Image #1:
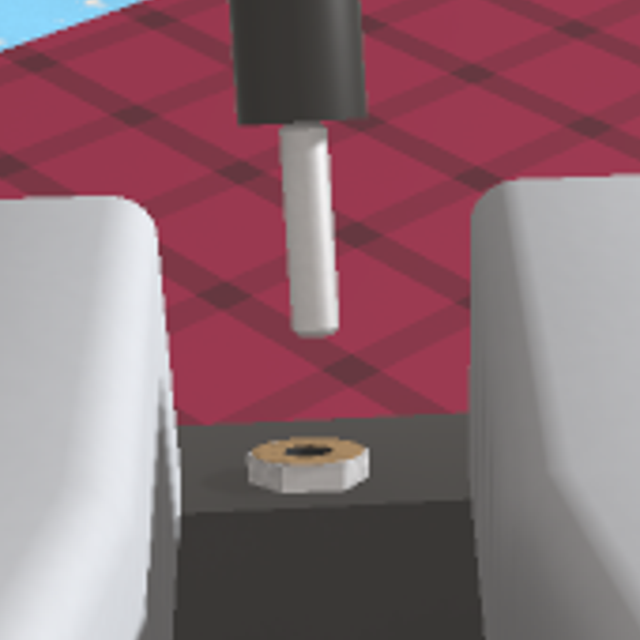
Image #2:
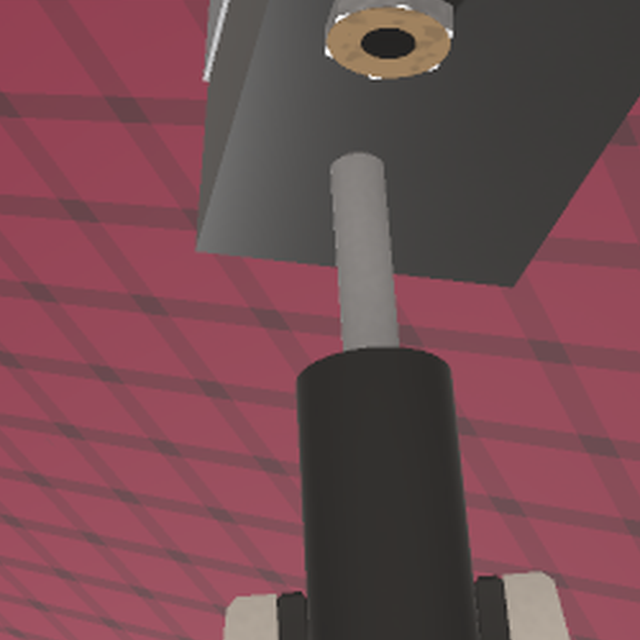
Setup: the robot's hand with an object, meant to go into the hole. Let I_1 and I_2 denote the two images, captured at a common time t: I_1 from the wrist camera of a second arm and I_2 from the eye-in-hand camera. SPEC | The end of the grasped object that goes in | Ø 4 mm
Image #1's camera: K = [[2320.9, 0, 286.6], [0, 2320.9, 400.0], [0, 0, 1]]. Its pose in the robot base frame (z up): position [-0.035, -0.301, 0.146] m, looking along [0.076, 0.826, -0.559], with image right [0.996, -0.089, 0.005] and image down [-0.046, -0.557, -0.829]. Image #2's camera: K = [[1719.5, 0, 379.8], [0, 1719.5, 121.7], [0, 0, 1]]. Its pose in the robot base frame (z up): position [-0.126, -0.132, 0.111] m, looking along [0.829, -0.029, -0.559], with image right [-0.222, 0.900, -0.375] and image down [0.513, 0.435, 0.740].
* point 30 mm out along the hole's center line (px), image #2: (384, 399)
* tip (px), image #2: (356, 161)
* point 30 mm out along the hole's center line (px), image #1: (298, 103)
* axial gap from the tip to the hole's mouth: 10.6 mm
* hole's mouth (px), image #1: (308, 451)
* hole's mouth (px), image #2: (388, 43)
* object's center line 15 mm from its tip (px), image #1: (304, 157)

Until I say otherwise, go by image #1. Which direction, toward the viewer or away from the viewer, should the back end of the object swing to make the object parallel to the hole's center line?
toward

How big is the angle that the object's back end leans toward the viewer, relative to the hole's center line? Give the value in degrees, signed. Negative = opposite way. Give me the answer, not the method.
-4.5

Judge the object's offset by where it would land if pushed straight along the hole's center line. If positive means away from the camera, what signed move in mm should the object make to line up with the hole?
+2.1 mm

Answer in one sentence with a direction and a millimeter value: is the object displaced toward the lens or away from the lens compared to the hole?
It is displaced 2.1 mm toward the lens.
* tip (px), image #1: (316, 335)
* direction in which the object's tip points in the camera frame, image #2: [-0.07, -0.84, 0.54]
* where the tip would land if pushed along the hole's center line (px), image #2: (359, 44)
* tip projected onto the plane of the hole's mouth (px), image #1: (319, 456)
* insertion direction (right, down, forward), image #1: [0.03, 0.98, 0.21]

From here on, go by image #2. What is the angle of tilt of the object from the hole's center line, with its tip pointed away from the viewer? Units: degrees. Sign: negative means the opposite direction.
+0.8
